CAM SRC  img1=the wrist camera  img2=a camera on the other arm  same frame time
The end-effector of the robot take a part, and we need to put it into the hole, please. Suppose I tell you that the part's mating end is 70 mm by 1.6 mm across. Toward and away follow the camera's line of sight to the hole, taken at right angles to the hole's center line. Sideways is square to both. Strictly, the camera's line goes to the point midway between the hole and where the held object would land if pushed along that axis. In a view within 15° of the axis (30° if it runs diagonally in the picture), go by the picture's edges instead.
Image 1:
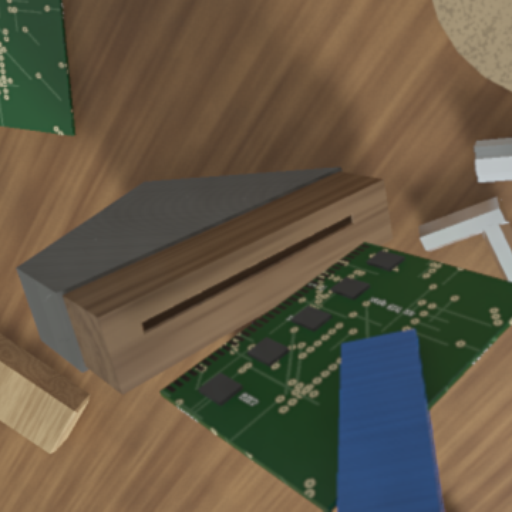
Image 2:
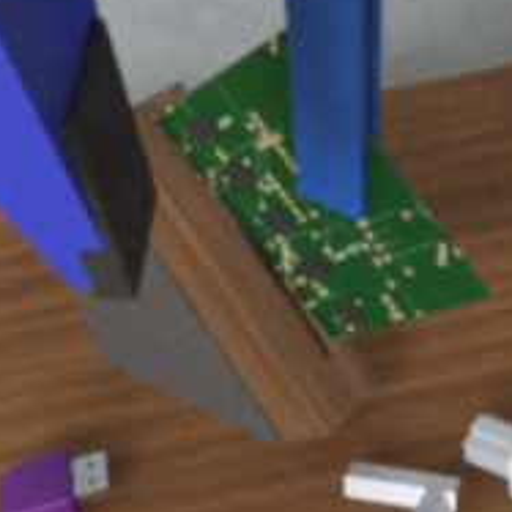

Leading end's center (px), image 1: (274, 309)
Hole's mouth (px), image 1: (261, 266)
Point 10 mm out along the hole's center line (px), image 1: (283, 274)
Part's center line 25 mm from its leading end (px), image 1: (338, 337)
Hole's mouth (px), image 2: (256, 242)
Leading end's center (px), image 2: (246, 230)
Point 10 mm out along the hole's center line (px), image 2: (277, 234)
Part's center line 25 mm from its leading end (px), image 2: (302, 205)
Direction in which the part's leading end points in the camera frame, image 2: [-0.62, 0.23, 0.75]
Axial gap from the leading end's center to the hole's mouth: 10.8 mm
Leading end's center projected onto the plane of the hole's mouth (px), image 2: (224, 239)
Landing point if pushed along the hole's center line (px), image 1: (250, 299)
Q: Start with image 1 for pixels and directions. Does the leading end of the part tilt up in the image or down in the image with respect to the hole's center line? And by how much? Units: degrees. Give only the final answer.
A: 0°
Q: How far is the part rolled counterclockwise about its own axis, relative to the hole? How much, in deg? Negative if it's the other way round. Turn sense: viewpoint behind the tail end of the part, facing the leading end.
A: 7
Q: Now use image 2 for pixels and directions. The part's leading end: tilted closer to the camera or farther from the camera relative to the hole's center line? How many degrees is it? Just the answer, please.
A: 0°
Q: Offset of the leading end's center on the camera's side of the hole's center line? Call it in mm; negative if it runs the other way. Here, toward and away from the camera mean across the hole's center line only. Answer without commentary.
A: 8.4
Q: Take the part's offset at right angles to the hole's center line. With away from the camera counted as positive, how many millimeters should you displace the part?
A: 8.4 mm
